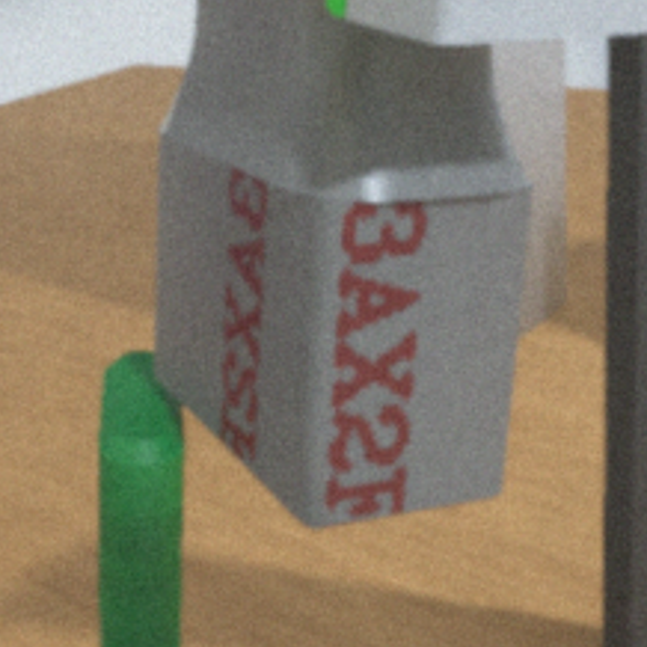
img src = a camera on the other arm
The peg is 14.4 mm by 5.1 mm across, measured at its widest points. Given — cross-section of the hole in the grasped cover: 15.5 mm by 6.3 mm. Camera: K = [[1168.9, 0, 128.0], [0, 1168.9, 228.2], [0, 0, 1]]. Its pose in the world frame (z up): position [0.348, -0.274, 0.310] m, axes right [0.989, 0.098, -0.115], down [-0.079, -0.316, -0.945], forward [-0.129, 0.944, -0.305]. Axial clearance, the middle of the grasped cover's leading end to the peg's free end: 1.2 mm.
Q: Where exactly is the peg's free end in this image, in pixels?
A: (141, 391)

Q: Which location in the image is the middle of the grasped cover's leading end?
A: (308, 430)

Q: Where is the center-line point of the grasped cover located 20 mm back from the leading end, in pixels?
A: (329, 70)

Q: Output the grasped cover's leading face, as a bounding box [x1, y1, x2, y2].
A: [149, 356, 509, 535]

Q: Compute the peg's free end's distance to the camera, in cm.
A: 7.3 cm

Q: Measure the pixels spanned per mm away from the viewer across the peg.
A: 7.3

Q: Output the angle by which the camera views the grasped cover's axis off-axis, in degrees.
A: 66°

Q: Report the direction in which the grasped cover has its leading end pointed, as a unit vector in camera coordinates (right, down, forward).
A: [-0.01, 0.97, 0.25]

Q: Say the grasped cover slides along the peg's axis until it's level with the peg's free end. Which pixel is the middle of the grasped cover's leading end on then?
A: (307, 449)

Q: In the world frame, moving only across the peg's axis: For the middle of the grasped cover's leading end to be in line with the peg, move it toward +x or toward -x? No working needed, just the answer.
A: -x

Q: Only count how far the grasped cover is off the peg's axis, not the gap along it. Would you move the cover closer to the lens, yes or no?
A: No

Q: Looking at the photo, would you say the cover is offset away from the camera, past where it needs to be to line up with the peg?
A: No

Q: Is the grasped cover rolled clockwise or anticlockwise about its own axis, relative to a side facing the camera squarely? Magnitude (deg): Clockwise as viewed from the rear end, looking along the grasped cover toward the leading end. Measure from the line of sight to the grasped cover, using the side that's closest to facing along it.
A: Anticlockwise, 29°

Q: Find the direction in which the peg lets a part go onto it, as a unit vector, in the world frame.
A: [-0.12, 0.00, -0.99]

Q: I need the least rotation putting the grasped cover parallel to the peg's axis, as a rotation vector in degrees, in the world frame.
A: [4, 0, 0]

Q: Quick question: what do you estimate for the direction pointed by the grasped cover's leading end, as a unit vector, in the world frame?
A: [-0.12, -0.07, -0.99]

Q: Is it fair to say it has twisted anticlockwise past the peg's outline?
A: Yes

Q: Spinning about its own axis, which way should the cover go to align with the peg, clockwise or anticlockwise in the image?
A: It should go clockwise.

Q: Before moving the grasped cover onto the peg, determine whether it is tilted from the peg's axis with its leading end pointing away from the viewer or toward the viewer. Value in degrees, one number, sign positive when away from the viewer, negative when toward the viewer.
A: -4

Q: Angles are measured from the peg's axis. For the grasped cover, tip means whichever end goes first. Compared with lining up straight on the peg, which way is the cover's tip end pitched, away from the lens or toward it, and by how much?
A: Toward the lens, 4°
